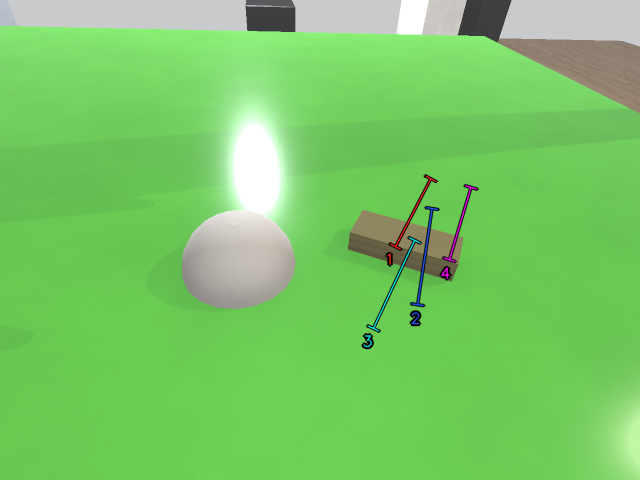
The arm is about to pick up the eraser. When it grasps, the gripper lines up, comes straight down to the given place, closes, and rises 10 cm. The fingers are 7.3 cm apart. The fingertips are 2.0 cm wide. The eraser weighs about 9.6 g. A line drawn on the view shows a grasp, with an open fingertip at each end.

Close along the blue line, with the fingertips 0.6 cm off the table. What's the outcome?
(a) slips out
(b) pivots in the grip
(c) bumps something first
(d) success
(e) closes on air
d
